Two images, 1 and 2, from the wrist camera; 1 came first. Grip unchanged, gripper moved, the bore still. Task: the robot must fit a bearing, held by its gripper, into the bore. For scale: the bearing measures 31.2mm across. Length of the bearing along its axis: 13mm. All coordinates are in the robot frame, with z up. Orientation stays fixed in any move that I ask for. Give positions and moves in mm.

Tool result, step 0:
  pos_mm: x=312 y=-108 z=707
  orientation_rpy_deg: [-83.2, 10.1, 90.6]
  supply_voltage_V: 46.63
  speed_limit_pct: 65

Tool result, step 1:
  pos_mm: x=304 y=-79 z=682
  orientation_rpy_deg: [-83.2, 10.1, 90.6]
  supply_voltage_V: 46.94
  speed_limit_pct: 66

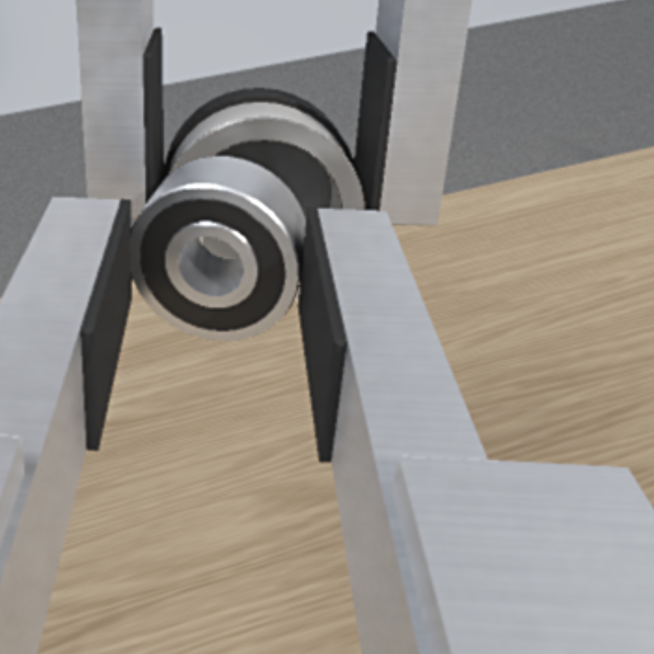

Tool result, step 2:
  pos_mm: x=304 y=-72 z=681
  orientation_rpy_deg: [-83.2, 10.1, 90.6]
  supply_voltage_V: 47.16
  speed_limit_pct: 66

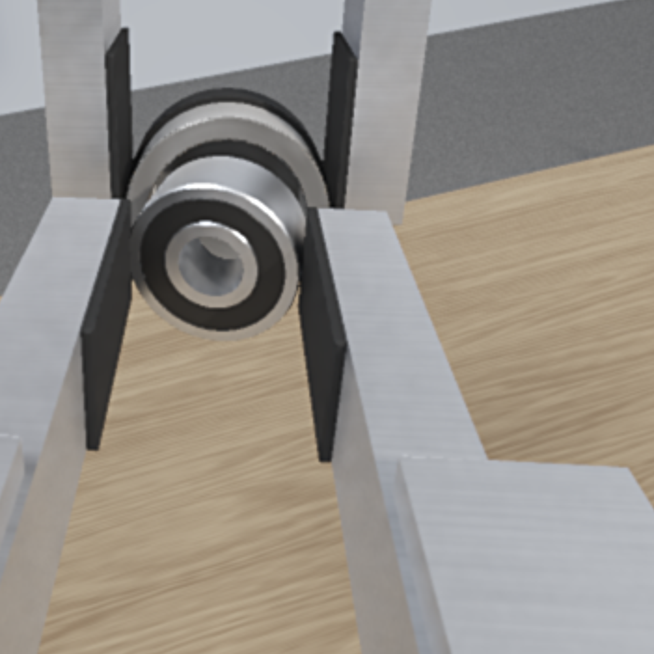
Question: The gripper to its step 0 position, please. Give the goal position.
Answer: x=312 y=-108 z=707
